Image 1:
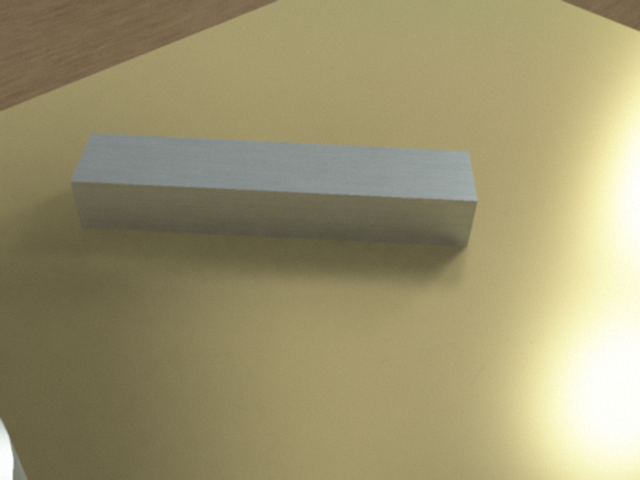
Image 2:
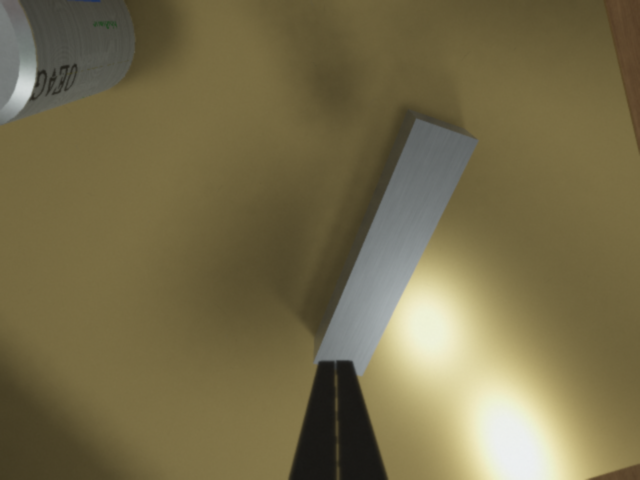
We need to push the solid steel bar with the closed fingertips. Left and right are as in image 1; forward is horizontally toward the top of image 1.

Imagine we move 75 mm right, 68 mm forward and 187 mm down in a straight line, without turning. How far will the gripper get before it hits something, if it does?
About 199 mm
